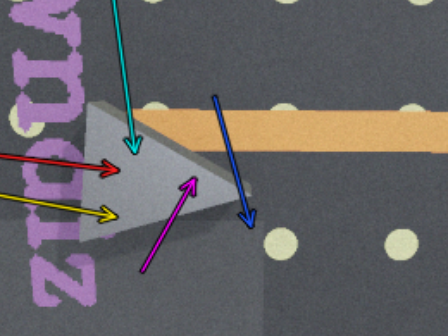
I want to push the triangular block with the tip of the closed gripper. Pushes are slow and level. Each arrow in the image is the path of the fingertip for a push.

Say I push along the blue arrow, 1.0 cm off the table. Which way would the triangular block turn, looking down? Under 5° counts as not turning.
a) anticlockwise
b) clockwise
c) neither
b
